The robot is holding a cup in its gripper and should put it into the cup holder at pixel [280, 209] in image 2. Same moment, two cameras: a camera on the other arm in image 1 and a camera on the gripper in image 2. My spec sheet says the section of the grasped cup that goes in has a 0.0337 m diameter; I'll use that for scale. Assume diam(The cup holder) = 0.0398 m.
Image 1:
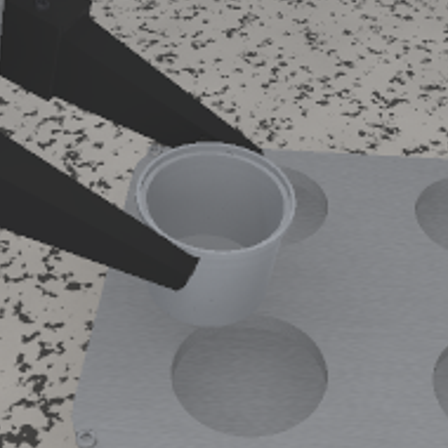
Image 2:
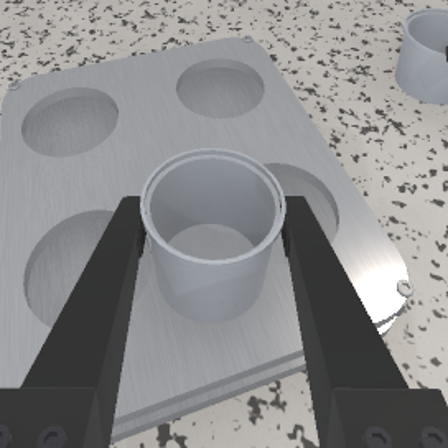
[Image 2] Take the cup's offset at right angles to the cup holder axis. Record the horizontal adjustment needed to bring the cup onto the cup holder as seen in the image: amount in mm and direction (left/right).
21.5 mm right
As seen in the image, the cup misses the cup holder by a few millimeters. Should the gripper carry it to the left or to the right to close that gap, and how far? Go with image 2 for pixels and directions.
To the right, 21.5 mm
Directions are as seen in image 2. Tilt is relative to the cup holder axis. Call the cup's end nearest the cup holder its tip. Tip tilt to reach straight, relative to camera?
6.3° away from the camera.
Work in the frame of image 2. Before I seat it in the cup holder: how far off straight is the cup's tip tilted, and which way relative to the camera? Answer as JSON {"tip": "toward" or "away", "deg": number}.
{"tip": "toward", "deg": 6.3}
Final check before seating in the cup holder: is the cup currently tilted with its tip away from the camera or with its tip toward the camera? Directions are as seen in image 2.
It is tilted with its tip 6.3° toward the camera.
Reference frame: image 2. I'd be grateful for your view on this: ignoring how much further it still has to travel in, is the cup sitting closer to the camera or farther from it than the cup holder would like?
closer
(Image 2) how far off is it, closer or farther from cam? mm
closer, 25.3 mm
